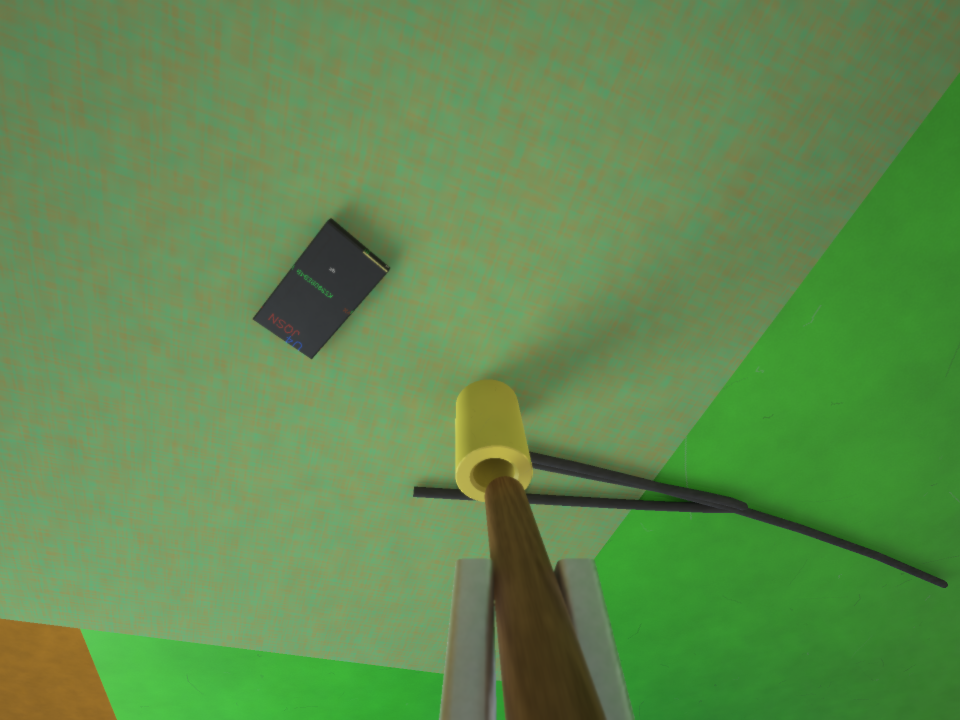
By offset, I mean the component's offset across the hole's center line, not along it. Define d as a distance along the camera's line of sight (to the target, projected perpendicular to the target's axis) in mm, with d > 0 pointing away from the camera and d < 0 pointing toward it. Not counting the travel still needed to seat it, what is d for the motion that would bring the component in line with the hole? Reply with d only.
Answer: -5.0
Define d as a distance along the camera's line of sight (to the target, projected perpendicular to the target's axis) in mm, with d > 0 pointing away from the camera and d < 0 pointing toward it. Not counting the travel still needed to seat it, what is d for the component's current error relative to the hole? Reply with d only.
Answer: 5.0
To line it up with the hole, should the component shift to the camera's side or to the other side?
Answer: the camera's side
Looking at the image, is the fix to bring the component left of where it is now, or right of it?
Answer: The fix is to bring it left.
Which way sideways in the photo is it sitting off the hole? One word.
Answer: right
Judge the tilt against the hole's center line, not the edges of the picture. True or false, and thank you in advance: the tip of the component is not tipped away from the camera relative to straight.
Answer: False
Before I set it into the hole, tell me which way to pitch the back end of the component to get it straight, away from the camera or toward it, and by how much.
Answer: Away from the camera by 26°
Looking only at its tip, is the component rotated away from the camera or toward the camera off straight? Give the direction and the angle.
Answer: Away from the camera, 26°
